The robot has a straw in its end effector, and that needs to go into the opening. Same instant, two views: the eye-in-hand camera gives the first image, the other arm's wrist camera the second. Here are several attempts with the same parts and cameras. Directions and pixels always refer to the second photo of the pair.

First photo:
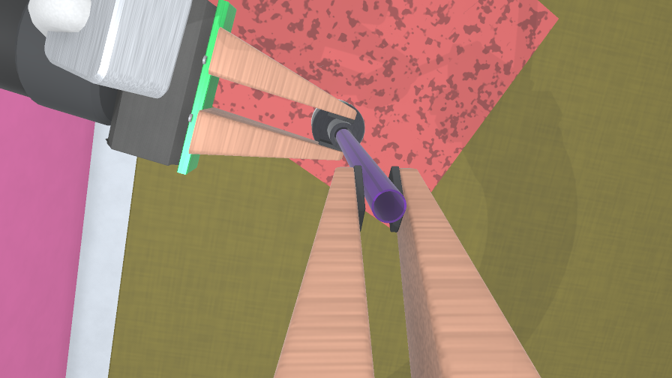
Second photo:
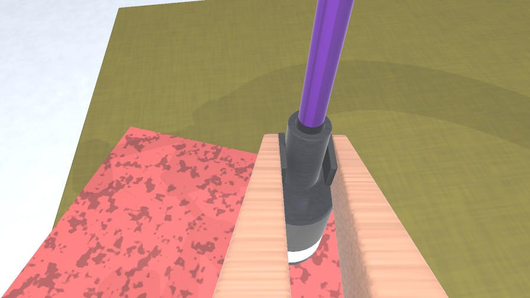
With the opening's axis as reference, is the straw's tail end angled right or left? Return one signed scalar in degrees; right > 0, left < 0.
0
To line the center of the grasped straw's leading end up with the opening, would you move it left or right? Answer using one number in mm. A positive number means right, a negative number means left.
0.0
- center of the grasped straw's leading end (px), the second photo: (311, 117)
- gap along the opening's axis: 2.9 mm

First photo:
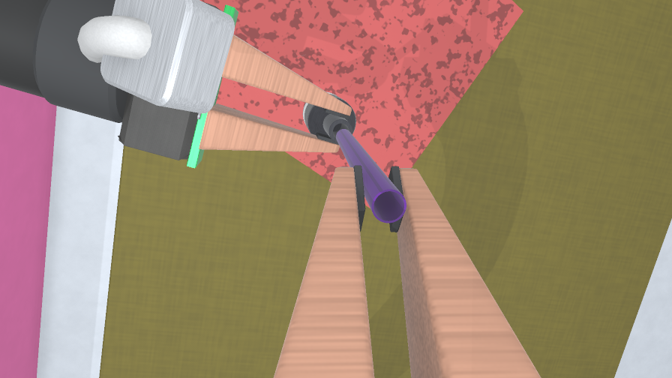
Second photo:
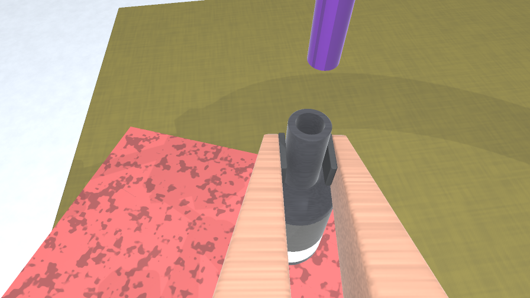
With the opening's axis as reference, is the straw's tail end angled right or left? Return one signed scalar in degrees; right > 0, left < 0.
0
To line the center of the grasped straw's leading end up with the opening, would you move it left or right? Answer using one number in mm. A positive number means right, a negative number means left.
0.1
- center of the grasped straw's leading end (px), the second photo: (323, 59)
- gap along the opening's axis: 30.0 mm

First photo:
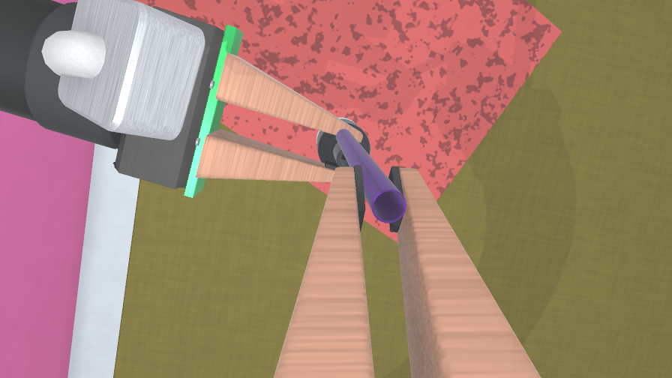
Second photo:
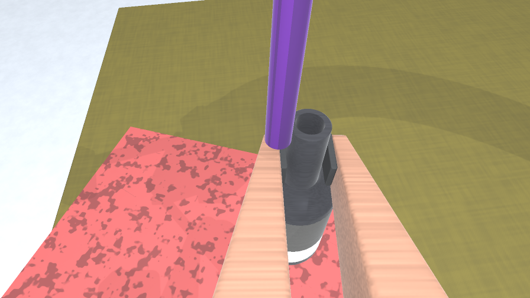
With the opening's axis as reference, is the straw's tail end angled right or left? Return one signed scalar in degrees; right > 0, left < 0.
0
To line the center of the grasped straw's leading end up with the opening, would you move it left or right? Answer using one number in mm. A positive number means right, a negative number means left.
10.1
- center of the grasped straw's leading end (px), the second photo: (277, 139)
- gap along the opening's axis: 0.1 mm
